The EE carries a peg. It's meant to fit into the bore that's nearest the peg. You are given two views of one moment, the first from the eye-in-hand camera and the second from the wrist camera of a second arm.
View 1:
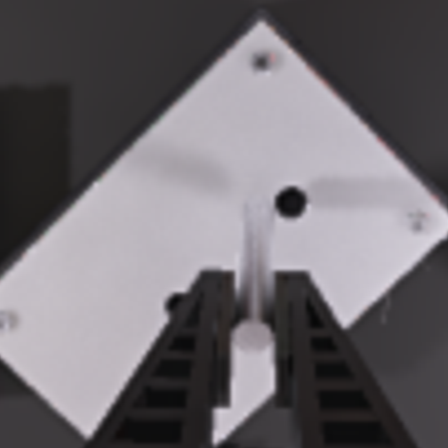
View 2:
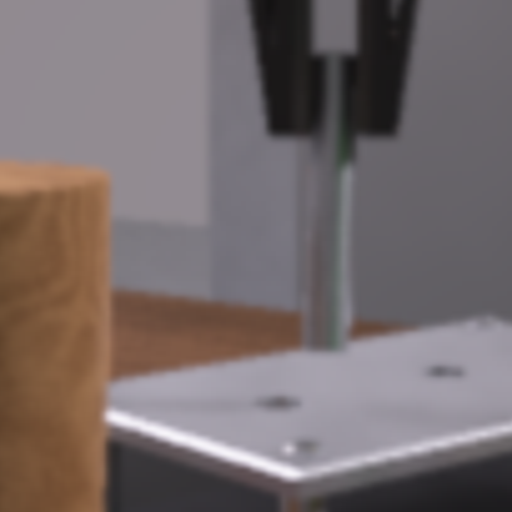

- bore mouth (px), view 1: [291, 203]
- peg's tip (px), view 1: [258, 210]
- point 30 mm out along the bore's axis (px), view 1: [297, 244]
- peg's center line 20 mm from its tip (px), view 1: [255, 271]
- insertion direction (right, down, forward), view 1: [0.01, -0.17, 0.99]
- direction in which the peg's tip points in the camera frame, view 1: [0.03, -0.44, 0.90]
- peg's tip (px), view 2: [325, 352]
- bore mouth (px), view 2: [278, 403]
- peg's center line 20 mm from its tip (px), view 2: [331, 193]
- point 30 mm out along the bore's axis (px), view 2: [276, 162]
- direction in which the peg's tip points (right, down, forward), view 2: [-0.04, 0.98, -0.17]
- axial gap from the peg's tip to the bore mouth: 6.4 mm
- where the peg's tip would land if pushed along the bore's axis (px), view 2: [326, 403]
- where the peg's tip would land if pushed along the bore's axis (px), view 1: [258, 203]
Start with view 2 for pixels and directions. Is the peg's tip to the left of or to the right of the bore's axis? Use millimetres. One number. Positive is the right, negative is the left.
6.0
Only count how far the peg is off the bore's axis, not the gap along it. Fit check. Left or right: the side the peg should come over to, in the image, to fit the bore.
Left
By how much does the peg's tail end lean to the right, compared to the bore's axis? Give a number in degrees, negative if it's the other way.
2
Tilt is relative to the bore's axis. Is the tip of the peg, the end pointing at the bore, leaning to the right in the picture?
No
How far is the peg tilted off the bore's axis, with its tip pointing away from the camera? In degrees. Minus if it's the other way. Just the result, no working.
-16
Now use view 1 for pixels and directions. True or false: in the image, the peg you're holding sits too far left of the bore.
True
